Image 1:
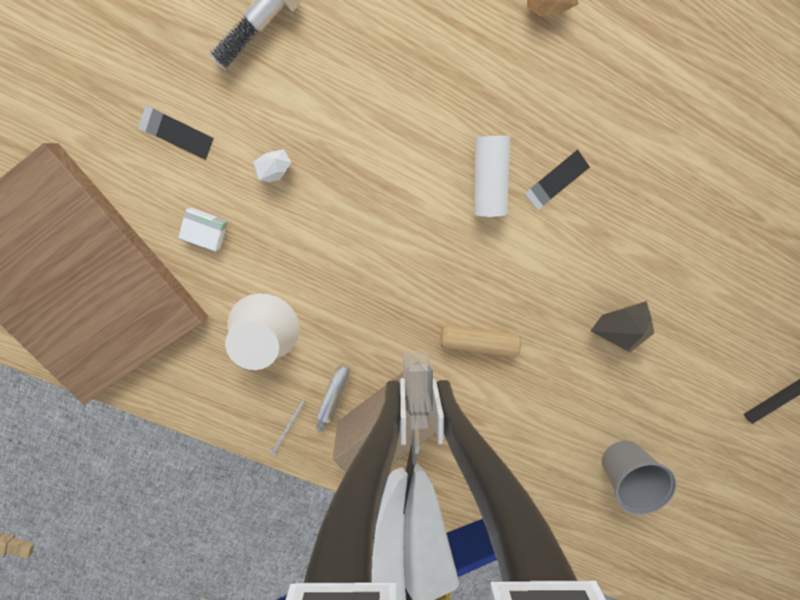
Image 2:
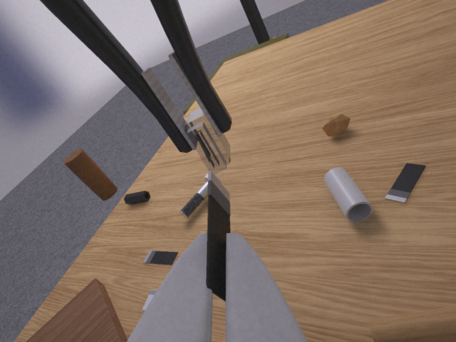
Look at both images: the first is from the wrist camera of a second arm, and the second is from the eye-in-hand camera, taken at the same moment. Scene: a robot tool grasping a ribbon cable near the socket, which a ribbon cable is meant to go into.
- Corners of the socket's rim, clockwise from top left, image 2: (194, 136), (199, 133), (219, 166), (214, 168)
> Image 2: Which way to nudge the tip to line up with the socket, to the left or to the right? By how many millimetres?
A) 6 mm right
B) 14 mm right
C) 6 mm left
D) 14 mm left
C
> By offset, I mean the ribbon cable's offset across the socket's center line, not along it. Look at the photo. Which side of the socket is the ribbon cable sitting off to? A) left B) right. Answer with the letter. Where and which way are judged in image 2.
B
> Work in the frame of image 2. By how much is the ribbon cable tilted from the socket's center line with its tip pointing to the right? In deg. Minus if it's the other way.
-4
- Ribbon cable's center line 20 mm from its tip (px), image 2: (219, 232)
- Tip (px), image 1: (417, 433)
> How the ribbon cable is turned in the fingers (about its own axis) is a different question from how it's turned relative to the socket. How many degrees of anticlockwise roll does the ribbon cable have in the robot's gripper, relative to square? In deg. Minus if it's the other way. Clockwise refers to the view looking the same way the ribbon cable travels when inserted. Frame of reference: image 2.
27
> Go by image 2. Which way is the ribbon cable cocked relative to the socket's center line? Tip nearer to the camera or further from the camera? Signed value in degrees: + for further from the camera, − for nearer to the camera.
-20
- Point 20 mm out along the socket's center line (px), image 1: (417, 466)
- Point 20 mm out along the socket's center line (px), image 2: (203, 176)
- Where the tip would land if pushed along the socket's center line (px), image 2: (220, 170)
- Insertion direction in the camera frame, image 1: [-0.01, -0.99, -0.16]
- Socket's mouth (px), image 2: (207, 151)
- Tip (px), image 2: (219, 183)
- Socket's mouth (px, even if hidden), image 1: (417, 417)
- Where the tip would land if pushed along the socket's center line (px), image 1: (417, 409)
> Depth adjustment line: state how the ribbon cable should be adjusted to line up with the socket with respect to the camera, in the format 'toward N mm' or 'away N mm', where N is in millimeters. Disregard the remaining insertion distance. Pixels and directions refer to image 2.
toward 7 mm
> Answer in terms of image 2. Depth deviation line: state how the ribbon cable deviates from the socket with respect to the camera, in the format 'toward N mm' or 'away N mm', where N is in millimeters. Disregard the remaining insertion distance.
away 7 mm
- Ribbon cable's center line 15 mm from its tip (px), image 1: (411, 460)
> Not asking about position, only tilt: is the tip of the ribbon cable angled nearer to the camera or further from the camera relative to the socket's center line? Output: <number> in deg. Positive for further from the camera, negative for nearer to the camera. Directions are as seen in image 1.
-18
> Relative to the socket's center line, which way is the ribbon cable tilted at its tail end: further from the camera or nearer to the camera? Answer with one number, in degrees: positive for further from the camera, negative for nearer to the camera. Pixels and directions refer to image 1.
18
